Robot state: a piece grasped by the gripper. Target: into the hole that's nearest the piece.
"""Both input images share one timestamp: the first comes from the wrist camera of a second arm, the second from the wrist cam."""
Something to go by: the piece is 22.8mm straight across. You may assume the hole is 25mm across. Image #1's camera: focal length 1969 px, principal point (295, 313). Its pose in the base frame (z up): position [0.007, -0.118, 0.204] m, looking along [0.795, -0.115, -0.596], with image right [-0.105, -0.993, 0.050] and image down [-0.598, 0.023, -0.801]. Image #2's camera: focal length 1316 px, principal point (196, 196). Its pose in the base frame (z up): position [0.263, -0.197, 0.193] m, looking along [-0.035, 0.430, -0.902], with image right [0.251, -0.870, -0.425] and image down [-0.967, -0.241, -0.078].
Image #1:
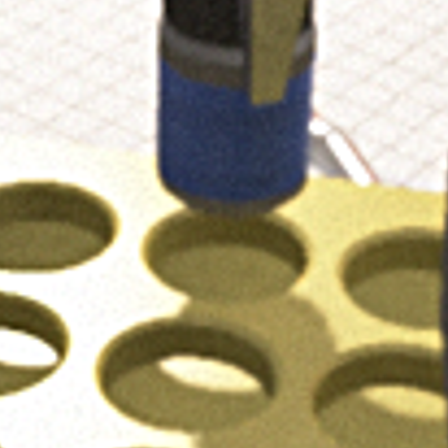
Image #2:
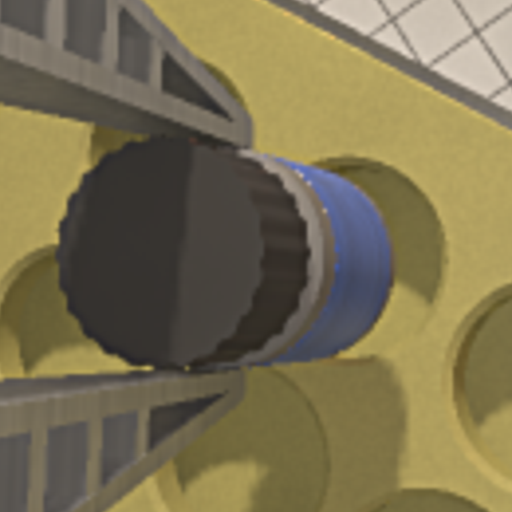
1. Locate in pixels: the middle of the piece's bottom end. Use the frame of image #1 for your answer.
(231, 183)
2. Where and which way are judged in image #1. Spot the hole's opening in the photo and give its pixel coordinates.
(227, 251)
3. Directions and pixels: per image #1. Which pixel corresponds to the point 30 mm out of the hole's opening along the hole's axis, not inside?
(233, 80)
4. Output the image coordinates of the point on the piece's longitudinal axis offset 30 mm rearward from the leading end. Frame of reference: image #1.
(238, 3)
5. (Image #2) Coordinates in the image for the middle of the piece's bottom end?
(308, 265)
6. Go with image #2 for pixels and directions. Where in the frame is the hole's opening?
(344, 260)
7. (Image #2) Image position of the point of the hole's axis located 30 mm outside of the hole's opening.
(254, 251)
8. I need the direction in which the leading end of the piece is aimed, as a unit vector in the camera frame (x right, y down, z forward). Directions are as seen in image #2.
[0.42, 0.08, 0.90]
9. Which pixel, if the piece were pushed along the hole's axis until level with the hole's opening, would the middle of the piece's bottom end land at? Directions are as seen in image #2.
(343, 268)
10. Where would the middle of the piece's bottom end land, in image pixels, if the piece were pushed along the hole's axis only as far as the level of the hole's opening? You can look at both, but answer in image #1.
(229, 254)
